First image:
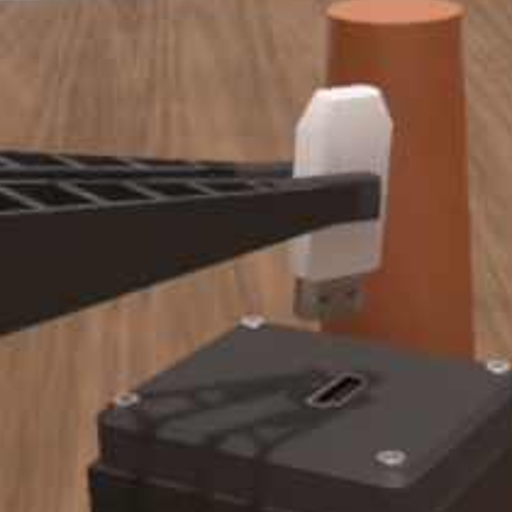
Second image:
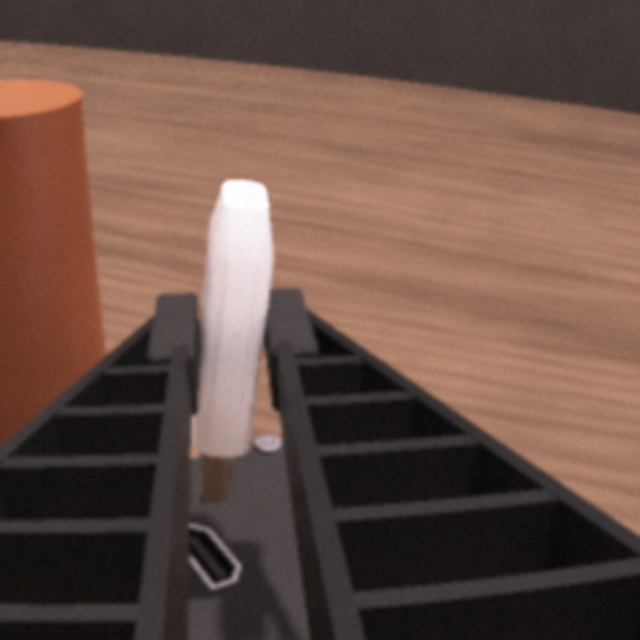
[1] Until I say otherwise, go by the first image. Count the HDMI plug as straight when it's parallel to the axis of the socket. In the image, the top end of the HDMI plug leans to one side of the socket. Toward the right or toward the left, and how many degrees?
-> Toward the right, 5°
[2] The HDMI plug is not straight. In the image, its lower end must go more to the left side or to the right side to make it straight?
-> right
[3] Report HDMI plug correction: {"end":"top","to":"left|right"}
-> {"end":"top","to":"left"}
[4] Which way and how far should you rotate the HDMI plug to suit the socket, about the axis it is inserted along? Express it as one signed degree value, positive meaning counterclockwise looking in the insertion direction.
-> +27°
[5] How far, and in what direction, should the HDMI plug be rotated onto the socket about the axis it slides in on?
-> 27 degrees counterclockwise
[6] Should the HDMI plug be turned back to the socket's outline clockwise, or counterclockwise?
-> counterclockwise
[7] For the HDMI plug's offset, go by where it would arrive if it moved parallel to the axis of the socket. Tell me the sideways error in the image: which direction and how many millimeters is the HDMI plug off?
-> Left, 1.6 mm
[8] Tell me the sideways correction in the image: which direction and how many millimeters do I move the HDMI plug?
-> Right, 1.6 mm
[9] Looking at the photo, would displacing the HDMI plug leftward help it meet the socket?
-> No
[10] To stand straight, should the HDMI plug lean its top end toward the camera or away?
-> away
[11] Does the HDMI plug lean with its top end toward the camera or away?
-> toward
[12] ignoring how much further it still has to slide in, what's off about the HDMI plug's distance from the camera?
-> it's too close
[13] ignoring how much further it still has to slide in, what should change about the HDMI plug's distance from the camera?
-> make it farther
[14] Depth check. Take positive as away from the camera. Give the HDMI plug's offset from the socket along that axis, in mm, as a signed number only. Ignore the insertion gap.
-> -2.8
